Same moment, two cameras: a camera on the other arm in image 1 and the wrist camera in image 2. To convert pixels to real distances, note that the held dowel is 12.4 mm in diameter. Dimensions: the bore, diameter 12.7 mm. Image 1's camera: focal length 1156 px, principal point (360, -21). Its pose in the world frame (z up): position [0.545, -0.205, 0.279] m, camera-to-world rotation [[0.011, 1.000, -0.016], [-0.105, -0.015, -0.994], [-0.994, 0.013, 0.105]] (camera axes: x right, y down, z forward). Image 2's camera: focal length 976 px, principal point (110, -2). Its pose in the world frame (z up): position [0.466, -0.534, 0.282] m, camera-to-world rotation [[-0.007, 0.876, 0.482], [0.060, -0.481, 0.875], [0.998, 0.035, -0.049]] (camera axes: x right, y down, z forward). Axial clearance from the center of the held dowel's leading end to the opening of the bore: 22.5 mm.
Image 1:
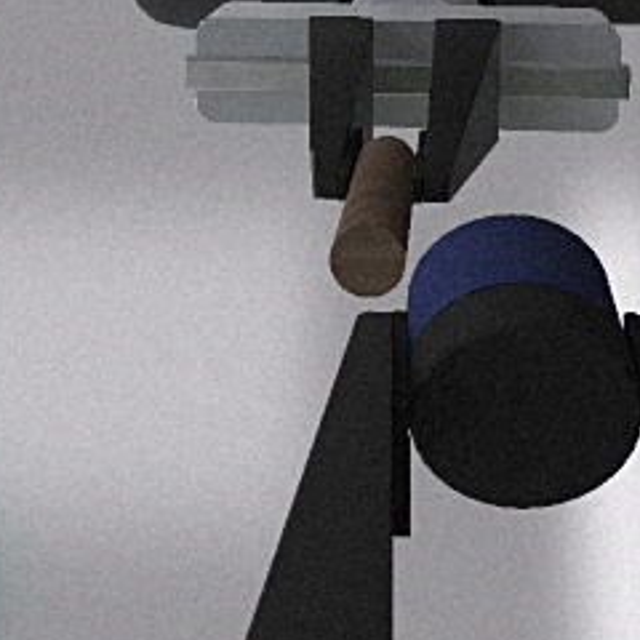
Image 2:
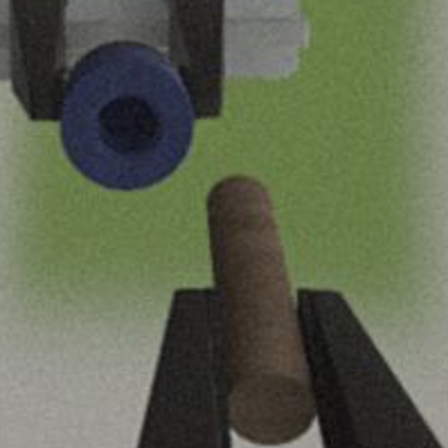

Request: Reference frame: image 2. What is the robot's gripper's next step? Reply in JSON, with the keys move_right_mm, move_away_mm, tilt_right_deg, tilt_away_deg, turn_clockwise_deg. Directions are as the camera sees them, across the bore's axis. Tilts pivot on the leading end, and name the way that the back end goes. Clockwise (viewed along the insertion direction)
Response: {"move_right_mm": -17.2, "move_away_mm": -14.0, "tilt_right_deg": 6, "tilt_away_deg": -11, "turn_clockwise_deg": 0}
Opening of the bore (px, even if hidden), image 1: (508, 299)
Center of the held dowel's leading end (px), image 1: (367, 261)
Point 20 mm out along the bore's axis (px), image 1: (496, 221)
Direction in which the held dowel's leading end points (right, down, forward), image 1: [-0.08, 0.14, -0.99]
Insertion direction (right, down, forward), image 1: [-0.03, 0.35, -0.94]
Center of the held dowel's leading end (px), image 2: (238, 203)
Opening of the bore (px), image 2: (126, 126)
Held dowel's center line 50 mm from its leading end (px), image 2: (268, 398)
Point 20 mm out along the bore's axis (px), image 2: (129, 154)
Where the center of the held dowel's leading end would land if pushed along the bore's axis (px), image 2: (223, 167)
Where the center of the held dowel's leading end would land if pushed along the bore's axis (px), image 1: (363, 352)
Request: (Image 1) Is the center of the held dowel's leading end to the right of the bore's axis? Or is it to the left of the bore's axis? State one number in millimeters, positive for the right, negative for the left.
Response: -21
